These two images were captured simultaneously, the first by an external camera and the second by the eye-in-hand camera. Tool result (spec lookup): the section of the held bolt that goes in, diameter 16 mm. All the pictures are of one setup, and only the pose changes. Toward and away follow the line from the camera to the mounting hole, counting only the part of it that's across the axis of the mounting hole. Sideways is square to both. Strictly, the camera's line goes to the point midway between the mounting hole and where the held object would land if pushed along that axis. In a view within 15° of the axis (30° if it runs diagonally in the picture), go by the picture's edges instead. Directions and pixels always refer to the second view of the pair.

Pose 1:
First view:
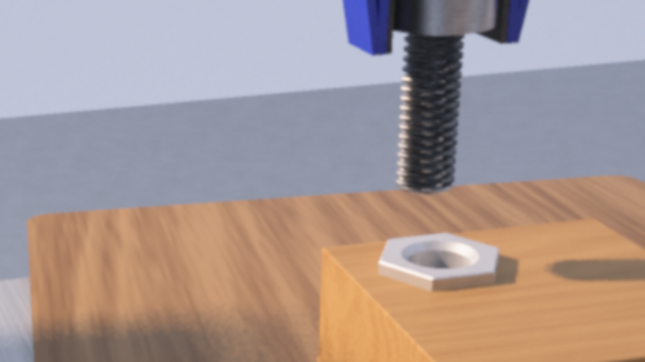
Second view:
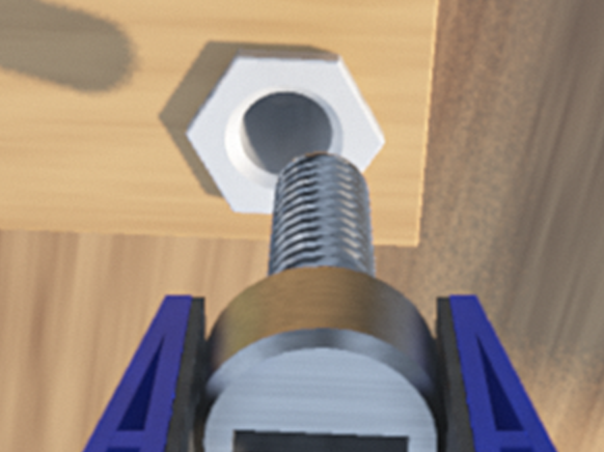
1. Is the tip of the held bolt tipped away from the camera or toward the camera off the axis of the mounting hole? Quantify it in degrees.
0 degrees

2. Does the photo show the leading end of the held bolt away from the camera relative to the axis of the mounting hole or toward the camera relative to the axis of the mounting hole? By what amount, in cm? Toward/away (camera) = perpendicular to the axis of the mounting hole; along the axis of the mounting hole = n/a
toward, 0.2 cm

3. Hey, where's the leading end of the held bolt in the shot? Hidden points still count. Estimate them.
[321, 192]

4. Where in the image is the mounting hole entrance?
[285, 139]

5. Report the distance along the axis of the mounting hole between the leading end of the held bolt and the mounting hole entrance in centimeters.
2.1 cm

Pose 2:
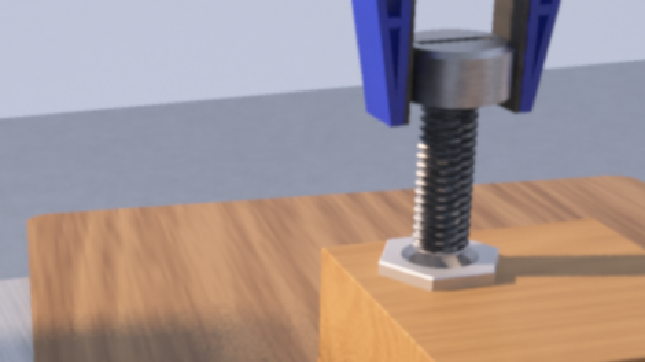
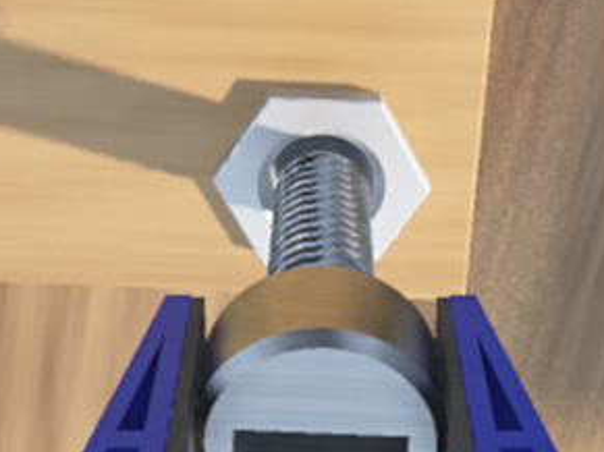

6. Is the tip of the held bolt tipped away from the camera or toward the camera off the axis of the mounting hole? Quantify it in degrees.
0 degrees

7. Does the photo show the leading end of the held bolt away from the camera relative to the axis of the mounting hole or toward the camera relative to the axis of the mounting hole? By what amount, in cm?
0.0 cm

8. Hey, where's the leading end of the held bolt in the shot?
[321, 192]

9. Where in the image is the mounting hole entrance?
[321, 186]

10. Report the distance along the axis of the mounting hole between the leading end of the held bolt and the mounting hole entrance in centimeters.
0.2 cm

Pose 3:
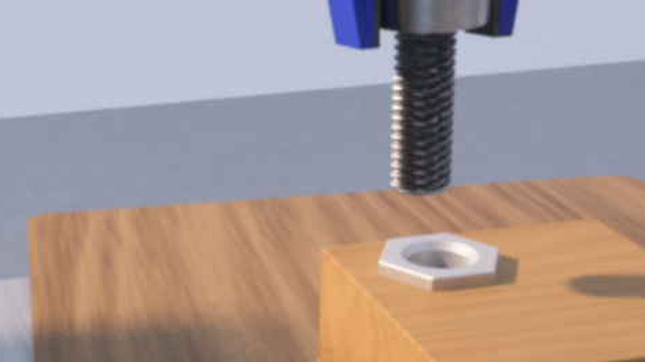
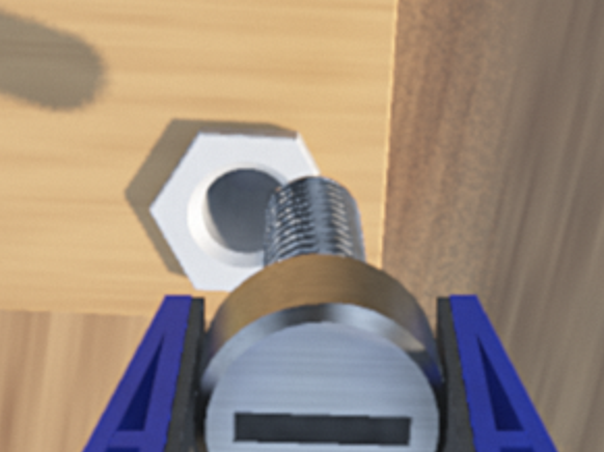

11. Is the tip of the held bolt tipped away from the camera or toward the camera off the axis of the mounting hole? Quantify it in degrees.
0 degrees

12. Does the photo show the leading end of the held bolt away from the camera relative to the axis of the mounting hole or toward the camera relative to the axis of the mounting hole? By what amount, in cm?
toward, 1.2 cm

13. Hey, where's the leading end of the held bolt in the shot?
[312, 217]

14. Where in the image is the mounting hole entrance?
[245, 215]

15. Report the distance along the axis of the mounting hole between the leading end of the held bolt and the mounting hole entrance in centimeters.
2.5 cm

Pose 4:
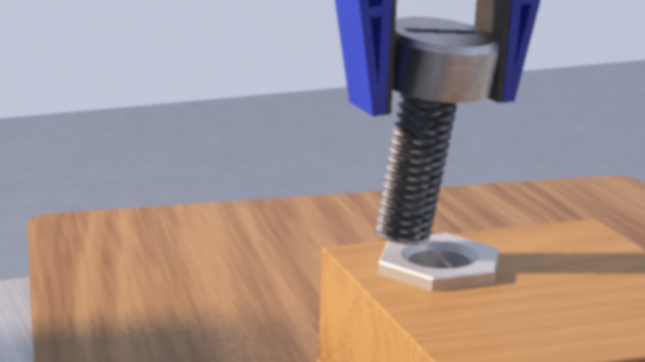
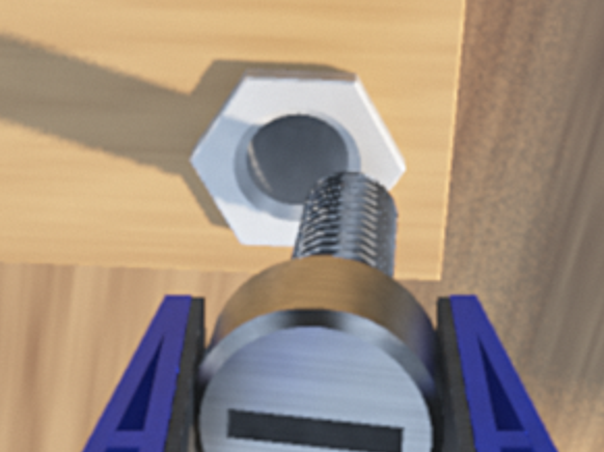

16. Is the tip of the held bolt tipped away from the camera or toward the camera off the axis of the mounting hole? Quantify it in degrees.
away, 5 degrees

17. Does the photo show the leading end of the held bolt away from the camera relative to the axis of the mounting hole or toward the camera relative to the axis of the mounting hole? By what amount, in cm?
away, 0.6 cm

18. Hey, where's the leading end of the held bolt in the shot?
[350, 212]

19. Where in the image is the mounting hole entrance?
[297, 165]

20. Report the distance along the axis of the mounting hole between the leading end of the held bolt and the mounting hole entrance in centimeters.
0.5 cm

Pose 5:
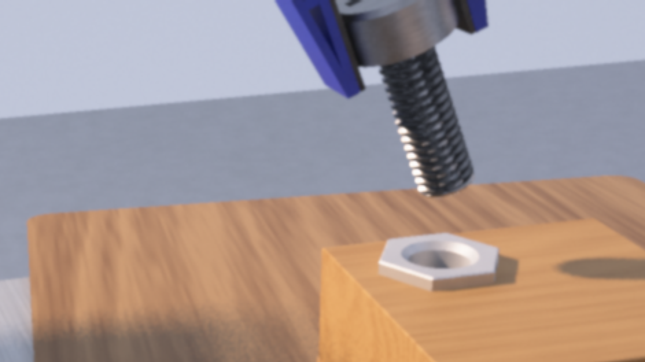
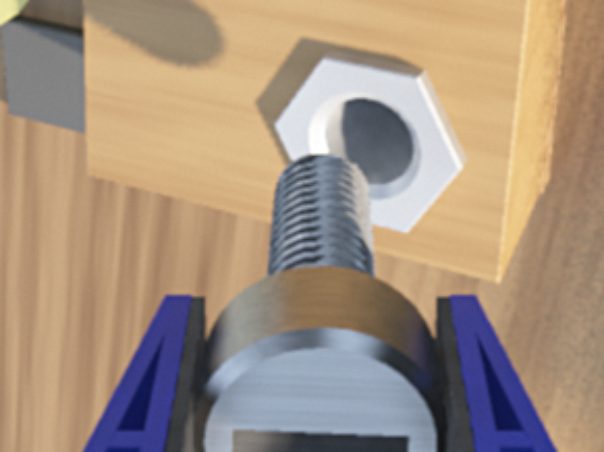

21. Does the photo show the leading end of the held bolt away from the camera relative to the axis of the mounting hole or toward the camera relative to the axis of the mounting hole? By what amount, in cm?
toward, 0.2 cm

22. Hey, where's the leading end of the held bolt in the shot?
[321, 192]

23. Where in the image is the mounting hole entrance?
[364, 146]

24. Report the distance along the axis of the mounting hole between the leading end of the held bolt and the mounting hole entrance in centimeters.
2.1 cm

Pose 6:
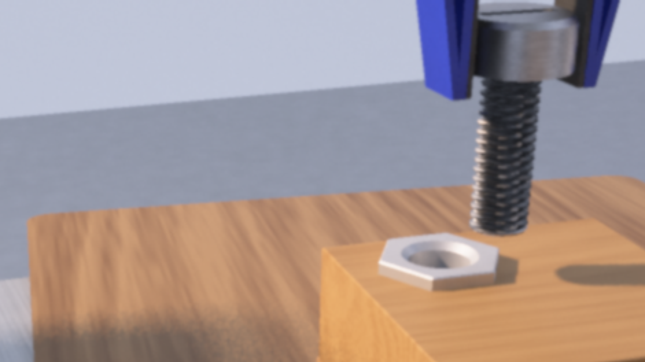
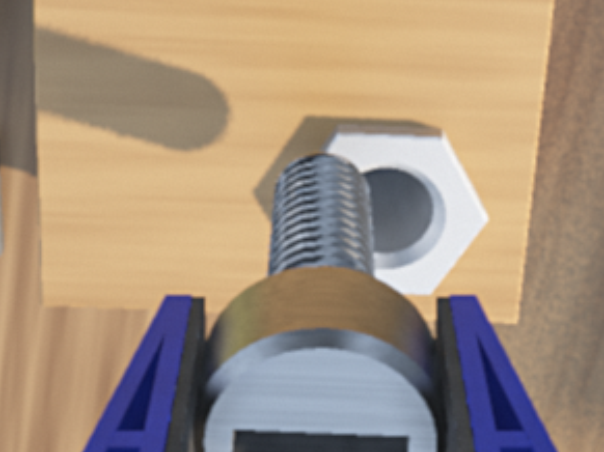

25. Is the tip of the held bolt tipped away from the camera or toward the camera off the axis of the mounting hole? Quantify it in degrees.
0 degrees

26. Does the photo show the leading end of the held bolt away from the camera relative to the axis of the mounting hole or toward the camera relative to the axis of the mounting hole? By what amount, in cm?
toward, 1.1 cm

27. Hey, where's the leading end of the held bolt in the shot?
[321, 192]

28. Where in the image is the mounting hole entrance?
[385, 216]

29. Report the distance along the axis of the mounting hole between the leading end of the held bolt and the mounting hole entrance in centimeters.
1.0 cm
